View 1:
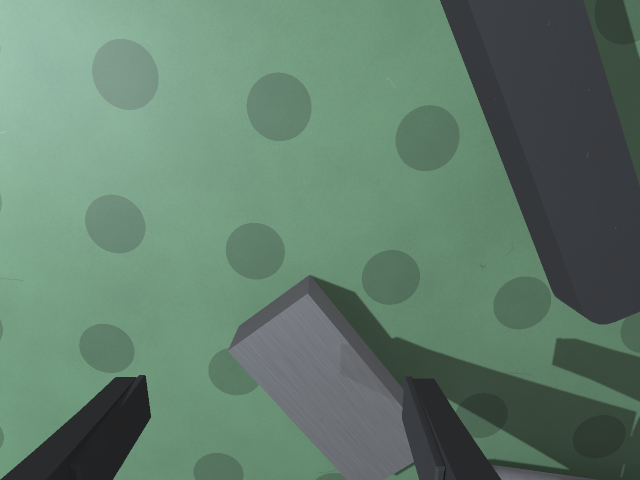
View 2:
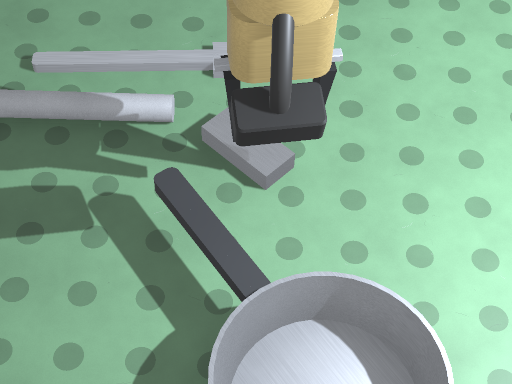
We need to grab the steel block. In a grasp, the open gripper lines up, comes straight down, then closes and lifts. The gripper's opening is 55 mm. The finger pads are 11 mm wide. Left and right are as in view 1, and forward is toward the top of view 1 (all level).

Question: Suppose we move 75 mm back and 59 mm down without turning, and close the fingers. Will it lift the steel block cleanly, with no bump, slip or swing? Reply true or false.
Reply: false
